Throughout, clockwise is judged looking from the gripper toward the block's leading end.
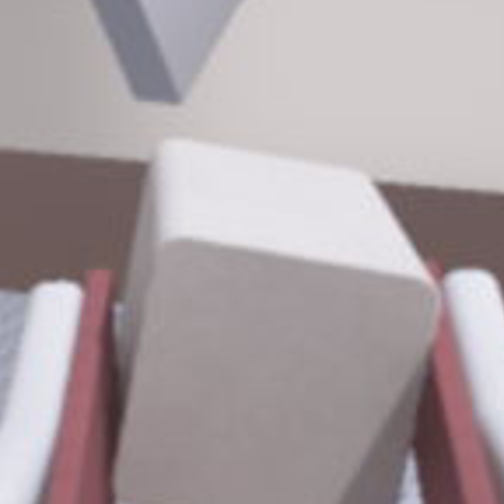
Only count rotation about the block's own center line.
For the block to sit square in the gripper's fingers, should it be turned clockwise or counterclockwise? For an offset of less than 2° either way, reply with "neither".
Counterclockwise
